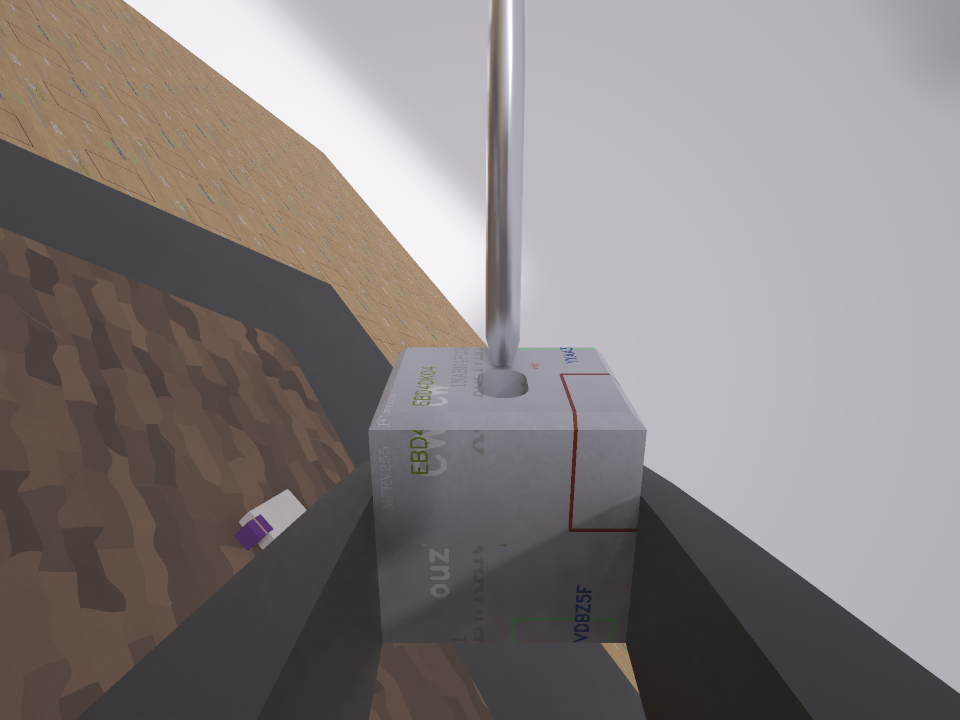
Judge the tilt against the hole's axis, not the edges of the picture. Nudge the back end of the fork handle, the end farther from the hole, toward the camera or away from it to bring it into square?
Toward the camera
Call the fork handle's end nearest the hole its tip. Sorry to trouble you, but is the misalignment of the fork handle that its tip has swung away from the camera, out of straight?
No
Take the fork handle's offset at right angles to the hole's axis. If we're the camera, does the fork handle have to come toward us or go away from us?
toward us
